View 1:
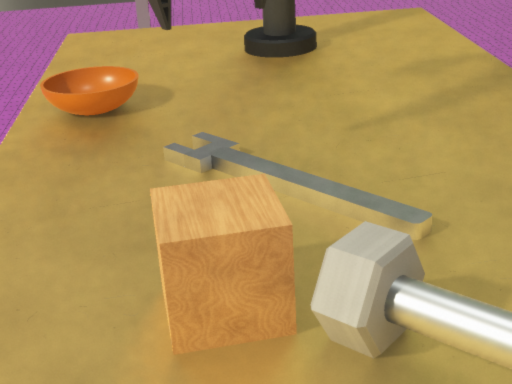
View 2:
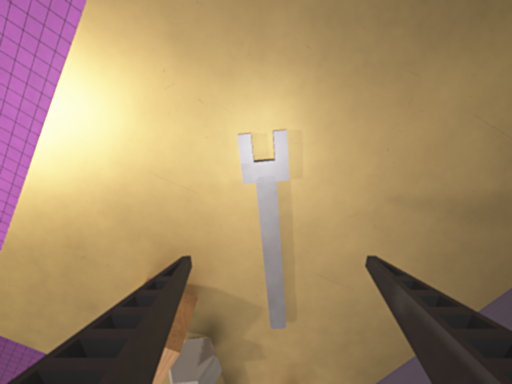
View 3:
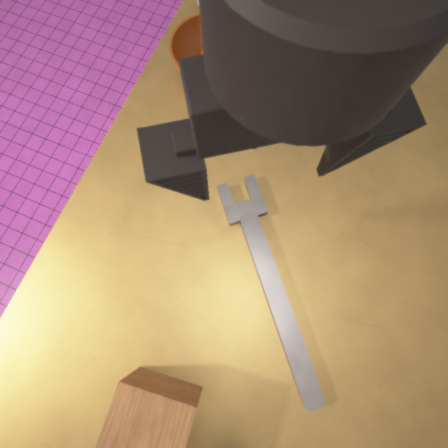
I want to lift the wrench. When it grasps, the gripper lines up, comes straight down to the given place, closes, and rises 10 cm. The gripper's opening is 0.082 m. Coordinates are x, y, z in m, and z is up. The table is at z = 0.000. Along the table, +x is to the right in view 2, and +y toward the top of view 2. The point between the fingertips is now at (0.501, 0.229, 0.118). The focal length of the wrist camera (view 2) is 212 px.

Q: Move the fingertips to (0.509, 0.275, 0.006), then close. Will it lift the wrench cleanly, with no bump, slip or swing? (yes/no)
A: no

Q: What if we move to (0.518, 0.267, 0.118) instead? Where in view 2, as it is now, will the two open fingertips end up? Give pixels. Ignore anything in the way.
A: (223, 183) and (424, 182)

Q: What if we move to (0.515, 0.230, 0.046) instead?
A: (235, 201) and (339, 200)

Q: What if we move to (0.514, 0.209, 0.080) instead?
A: (229, 249) and (352, 249)

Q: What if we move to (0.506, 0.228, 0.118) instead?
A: (202, 262) and (376, 262)

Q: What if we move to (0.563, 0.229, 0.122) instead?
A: (324, 267) and (507, 267)

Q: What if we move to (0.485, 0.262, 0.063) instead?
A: (186, 165) and (310, 165)

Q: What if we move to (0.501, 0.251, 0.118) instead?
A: (186, 218) and (375, 217)
